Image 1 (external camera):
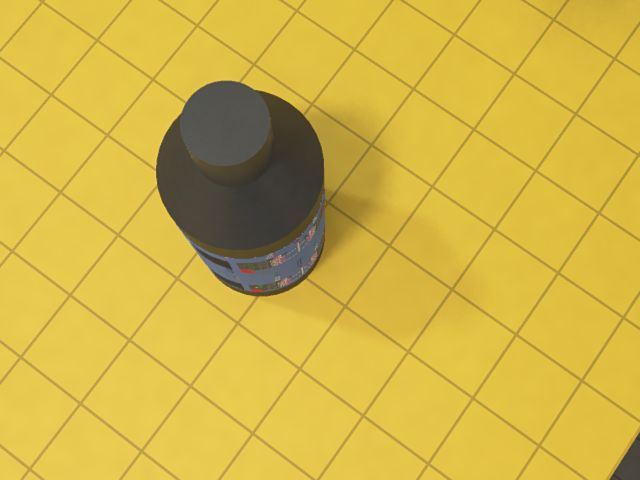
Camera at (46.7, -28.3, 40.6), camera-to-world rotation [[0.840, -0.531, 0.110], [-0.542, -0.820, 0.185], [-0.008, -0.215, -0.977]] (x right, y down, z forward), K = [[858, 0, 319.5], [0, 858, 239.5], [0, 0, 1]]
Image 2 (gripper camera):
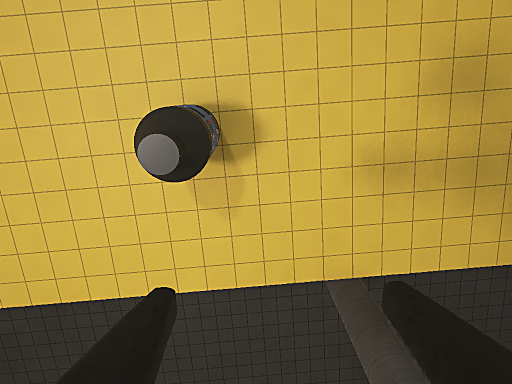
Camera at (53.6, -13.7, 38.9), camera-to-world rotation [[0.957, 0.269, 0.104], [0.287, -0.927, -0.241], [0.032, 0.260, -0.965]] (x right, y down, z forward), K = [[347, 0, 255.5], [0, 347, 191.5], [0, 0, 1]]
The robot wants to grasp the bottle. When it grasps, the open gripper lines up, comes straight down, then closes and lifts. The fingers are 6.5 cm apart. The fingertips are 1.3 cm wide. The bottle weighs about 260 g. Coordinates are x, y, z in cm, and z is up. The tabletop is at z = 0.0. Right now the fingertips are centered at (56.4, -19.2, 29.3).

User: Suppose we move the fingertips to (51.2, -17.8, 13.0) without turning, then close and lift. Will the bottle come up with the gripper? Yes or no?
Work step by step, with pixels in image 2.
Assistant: Open fingertips: (153, 144) and (240, 143)
Their height above the table: 13.0 cm
Way in: a finger hits the bottle at (142, 143).
Answer: No

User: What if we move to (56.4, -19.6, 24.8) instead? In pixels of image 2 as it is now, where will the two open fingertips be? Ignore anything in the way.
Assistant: (193, 252) and (340, 249)

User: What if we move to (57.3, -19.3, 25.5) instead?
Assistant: (214, 258) and (366, 254)

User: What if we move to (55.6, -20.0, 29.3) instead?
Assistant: (146, 319) and (350, 313)
